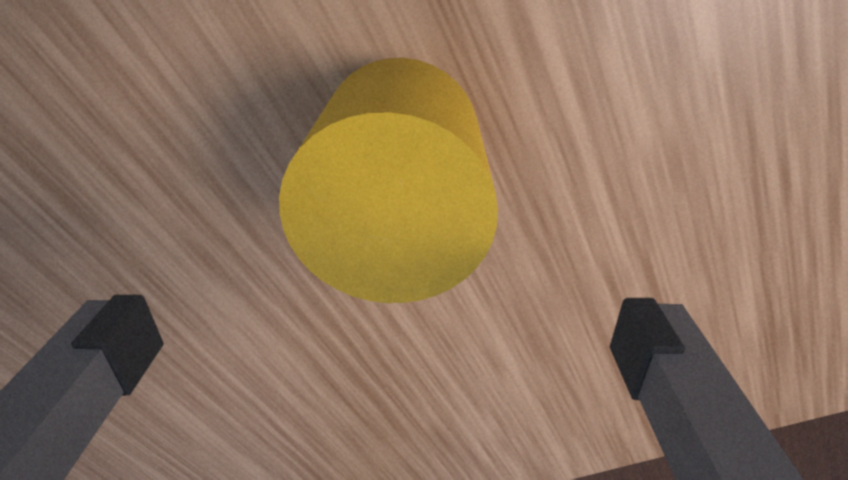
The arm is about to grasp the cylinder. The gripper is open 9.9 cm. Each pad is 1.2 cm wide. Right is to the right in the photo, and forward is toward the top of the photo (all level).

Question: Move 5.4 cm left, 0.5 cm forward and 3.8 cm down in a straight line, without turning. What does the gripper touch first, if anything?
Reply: The cylinder
